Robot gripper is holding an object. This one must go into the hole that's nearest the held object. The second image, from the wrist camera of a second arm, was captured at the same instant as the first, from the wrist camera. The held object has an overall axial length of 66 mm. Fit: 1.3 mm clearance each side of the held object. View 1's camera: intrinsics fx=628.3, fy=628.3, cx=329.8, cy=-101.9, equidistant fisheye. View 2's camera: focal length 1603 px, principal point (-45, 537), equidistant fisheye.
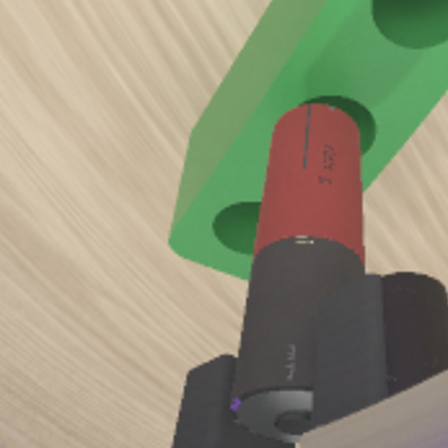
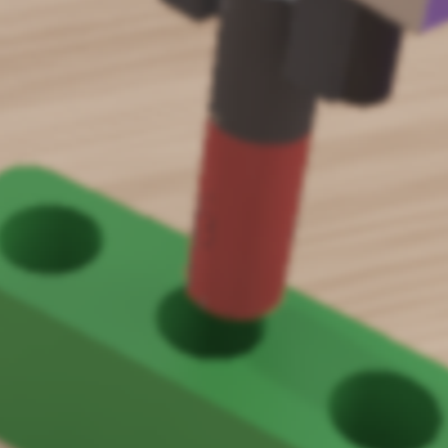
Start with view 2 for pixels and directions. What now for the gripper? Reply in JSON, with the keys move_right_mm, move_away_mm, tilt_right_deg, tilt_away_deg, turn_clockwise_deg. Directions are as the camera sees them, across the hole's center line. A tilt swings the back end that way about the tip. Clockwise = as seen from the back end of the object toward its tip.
{"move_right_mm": -3.6, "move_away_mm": -3.3, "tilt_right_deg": -2, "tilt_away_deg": -4, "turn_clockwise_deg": 0}
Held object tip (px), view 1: (316, 138)
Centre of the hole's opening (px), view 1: (329, 133)
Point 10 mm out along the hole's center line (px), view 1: (332, 162)
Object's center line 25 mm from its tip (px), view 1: (311, 221)
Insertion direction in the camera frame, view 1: [-0.05, -0.30, 0.95]
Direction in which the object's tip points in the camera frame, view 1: [0.02, -0.27, 0.96]
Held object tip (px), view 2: (234, 286)
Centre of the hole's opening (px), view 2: (211, 320)
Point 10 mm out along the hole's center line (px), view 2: (215, 280)
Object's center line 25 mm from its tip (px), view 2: (252, 174)
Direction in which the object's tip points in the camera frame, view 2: [0.00, 0.66, 0.75]
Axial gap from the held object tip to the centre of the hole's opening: 6.2 mm
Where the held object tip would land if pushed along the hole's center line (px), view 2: (232, 310)
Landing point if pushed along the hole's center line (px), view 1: (315, 120)
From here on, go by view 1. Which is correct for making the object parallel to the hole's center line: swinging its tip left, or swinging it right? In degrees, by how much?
3.7° left
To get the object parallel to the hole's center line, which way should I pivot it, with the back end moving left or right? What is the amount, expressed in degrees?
3.7° right
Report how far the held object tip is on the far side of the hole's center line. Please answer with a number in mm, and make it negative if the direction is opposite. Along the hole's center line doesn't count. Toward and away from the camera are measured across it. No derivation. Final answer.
-3.9
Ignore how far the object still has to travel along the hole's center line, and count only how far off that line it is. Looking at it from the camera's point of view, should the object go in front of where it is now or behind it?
behind
